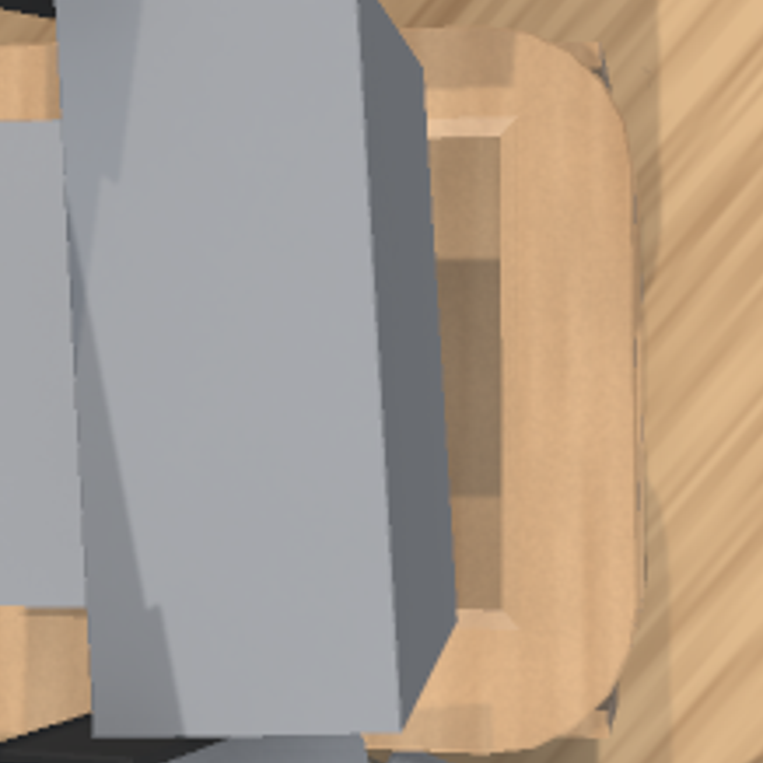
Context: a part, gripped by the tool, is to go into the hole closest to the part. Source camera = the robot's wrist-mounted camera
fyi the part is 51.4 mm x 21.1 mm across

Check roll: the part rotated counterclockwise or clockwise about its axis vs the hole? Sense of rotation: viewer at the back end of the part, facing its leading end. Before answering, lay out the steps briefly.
Across its leading end, its midline runs from [312, 77] to [344, 623]
Matched to the hole, that would run from [326, 76] to [329, 623]
So it's rolled about 3° counterclockwise
Answer: Counterclockwise

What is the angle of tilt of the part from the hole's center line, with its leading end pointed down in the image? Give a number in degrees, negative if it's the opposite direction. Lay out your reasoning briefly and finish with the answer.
Leading end at [328, 348]
50 mm back along its center line: [231, 353]
If it were straight, that would be at [202, 309]
The difference has a component of 44.9 px down in the image
At about 14.35 px/mm, that's 44.9 / 14.35 = 3.1 mm
Its back end leans asin(3.1 / 50) = 4° that way, so its leading end points up in the image
Answer: -4

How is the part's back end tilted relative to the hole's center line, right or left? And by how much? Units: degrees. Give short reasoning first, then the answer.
Leading end at [328, 348]
50 mm back along its center line: [231, 353]
If it were straight, that would be at [202, 309]
The difference has a component of 29.2 px right
At about 13.98 px/mm, that's 29.2 / 13.98 = 2.1 mm
Its back end leans asin(2.1 / 50) = 2° that way, so its leading end points left
Answer: Right, 2 degrees
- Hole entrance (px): [399, 369]
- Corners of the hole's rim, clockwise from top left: [300, 139], [499, 134], [501, 611], [298, 605]
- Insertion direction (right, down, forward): [0.23, 0.10, 0.97]
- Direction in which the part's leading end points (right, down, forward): [0.19, 0.04, 0.98]
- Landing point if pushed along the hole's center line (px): [388, 367]
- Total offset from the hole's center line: 1.2 mm
